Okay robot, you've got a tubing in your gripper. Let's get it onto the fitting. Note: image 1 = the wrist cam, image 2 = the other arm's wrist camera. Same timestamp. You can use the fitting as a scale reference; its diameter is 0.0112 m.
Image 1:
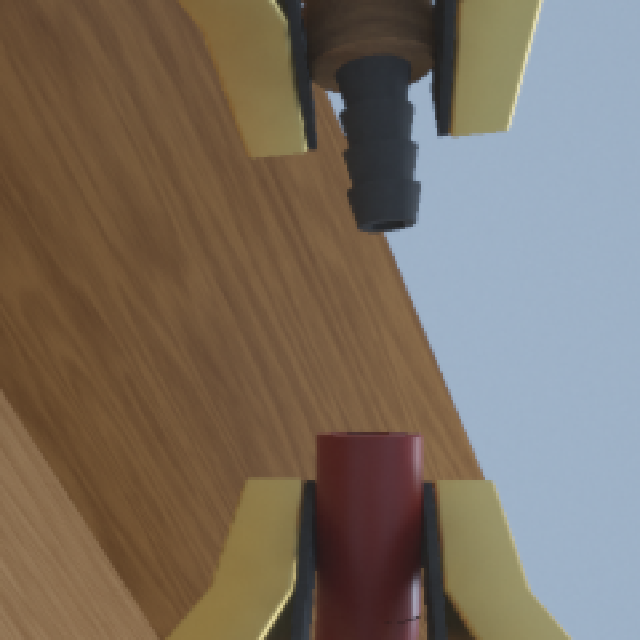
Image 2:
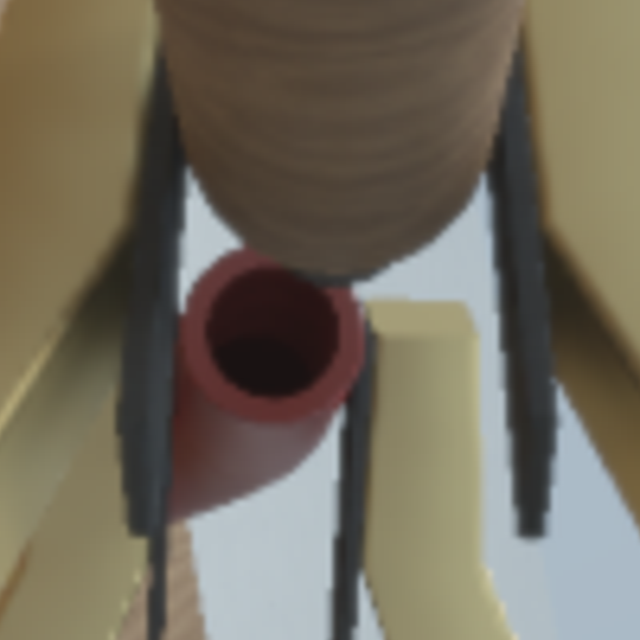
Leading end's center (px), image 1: [368, 433]
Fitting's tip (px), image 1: [387, 225]
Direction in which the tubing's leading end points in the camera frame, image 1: [0.00, -1.00, -0.06]
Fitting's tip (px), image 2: [337, 228]
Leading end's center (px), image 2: [272, 331]
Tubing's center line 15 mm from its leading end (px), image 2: [262, 368]
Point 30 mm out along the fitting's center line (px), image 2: [337, 326]
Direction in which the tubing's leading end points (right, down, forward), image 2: [0.09, -0.41, -0.91]
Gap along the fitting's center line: 30.3 mm
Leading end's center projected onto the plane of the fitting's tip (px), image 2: [260, 232]
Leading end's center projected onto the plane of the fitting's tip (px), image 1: [349, 229]
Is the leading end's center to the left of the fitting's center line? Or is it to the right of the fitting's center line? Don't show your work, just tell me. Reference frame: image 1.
Left
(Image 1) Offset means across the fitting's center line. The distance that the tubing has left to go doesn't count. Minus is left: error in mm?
-5.5 mm
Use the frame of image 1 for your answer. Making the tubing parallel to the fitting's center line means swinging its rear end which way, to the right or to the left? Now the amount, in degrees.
5° right
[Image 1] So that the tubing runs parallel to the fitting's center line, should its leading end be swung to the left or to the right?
Left
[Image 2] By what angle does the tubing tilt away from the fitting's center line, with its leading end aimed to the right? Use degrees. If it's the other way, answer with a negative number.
5
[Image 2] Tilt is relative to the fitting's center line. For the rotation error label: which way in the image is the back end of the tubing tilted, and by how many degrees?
Left, 5°
